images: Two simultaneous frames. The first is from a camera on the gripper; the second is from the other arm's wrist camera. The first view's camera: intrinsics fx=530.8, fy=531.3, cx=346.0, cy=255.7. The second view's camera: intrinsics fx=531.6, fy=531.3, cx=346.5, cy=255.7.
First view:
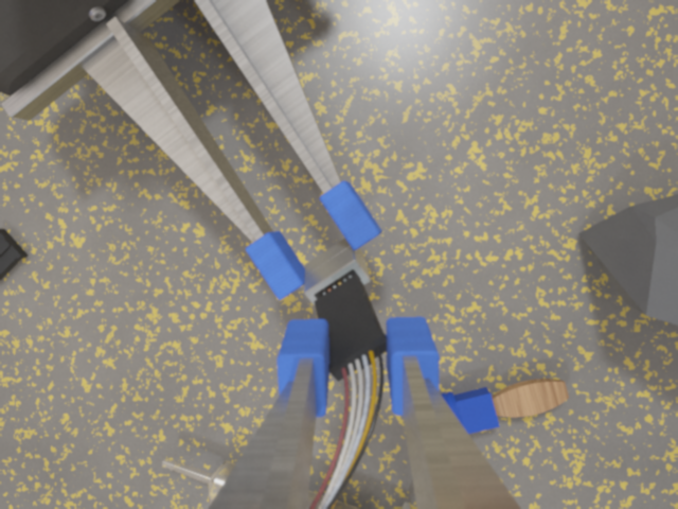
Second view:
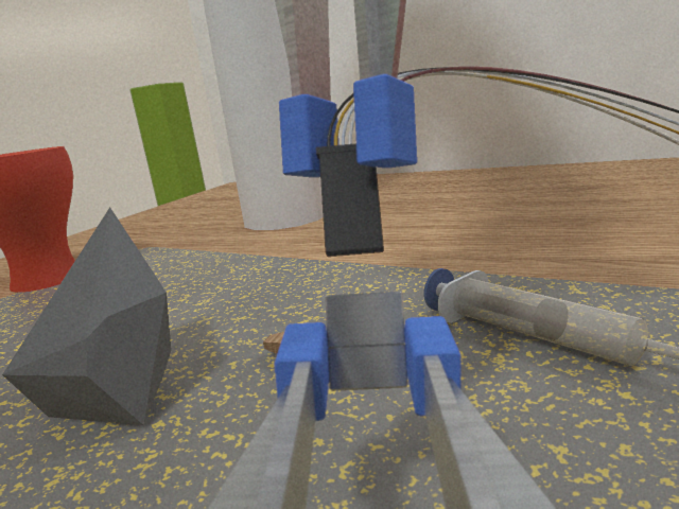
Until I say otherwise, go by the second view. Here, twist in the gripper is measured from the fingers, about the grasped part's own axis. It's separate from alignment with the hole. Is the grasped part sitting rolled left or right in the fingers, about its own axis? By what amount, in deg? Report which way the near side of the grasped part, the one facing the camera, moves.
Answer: 30 degrees right

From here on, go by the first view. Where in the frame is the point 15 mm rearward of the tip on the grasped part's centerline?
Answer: [348, 322]

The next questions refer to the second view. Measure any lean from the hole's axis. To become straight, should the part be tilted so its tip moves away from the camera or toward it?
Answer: It should be tilted so its tip moves away from the camera.

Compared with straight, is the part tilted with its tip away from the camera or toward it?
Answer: It's tilted with its tip toward the camera.

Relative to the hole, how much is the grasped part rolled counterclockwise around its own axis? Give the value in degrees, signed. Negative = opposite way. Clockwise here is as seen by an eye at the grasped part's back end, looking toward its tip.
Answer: -1

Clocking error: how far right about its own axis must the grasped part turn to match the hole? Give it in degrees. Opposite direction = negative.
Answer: 1

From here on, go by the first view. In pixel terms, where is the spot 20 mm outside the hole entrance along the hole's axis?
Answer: [341, 317]

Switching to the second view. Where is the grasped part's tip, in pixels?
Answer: [354, 252]

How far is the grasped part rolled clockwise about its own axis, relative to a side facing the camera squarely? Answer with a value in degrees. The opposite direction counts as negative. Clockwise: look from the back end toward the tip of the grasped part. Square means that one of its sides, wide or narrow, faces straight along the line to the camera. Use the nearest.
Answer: 2

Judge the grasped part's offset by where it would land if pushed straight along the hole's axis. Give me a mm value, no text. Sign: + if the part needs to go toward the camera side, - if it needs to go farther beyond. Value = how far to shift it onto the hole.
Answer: -2.8

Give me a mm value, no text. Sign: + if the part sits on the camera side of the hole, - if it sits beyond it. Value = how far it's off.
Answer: 2.8

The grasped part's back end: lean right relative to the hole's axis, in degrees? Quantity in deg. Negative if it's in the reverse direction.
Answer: -1

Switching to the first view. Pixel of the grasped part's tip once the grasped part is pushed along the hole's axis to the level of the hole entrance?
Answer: [336, 277]

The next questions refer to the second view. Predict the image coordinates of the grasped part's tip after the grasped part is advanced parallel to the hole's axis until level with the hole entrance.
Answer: [357, 293]

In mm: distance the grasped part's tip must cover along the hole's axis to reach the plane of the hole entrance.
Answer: 10.6 mm

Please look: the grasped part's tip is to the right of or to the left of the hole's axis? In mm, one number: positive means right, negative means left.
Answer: -1.7

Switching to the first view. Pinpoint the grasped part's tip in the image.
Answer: [338, 292]

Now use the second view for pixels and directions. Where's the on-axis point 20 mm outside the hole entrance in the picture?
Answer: [359, 217]

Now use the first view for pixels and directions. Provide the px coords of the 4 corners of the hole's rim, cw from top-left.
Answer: [313, 294], [353, 268], [361, 279], [322, 305]

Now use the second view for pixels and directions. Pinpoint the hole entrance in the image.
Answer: [363, 293]

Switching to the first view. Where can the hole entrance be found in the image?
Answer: [337, 287]

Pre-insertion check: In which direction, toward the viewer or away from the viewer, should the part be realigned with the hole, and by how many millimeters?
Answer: Away from the viewer, 3.3 mm

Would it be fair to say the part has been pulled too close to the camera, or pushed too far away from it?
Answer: pulled
